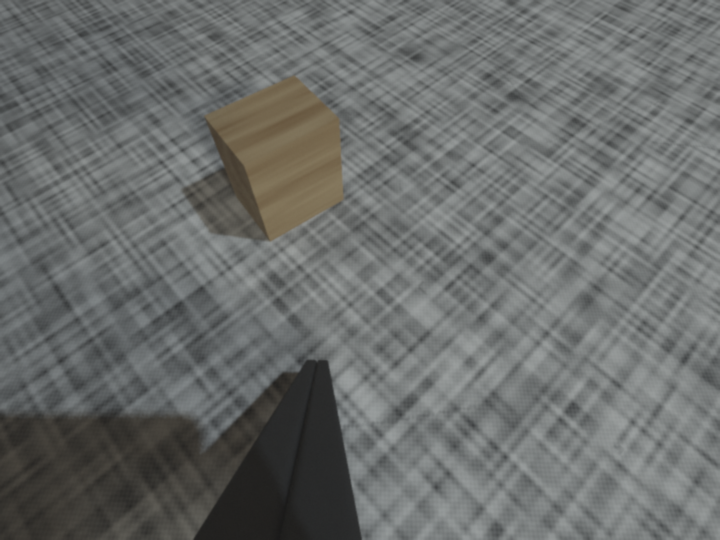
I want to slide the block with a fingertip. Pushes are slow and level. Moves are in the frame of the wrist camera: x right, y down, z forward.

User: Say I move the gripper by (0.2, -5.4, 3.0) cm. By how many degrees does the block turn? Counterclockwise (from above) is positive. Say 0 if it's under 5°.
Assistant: 20
